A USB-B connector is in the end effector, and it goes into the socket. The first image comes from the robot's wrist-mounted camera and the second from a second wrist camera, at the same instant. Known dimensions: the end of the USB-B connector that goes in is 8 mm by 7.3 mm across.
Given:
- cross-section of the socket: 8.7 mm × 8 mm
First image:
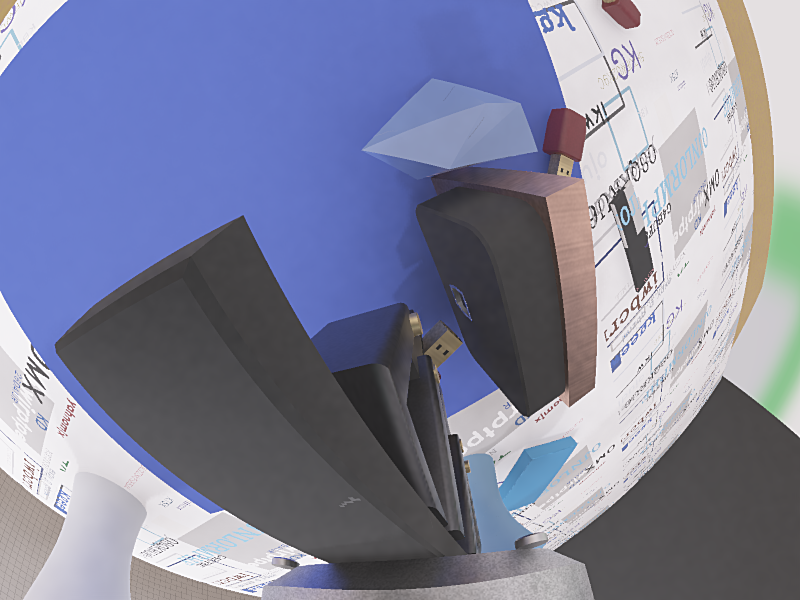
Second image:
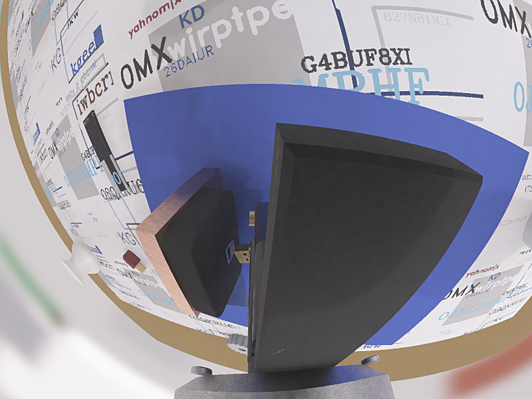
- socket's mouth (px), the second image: (230, 250)
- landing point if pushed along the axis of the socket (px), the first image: (470, 318)
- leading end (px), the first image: (450, 329)
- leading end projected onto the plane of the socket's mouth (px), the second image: (226, 249)
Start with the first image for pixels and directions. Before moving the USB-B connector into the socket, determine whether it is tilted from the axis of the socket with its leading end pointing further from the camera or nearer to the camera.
nearer
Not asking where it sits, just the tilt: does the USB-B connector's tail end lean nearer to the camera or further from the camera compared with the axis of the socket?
further
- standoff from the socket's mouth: 7.0 mm
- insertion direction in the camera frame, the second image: [-0.97, -0.13, 0.22]
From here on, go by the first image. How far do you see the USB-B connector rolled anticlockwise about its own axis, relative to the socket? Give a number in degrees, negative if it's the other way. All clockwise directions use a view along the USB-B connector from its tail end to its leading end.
-2
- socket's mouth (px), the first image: (460, 300)
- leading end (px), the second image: (239, 252)
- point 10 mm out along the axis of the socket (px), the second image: (247, 254)
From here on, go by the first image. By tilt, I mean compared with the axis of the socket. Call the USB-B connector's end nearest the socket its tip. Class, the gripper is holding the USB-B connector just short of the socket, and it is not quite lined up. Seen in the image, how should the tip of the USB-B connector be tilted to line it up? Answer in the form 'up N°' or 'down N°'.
down 17°
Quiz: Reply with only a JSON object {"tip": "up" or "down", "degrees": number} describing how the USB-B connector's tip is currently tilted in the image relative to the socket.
{"tip": "up", "degrees": 17}
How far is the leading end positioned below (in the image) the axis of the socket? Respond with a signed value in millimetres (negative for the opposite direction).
6.4
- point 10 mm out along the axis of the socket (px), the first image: (431, 316)
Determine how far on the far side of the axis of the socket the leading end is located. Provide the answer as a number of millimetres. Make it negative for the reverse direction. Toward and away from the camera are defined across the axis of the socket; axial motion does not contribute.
-0.5
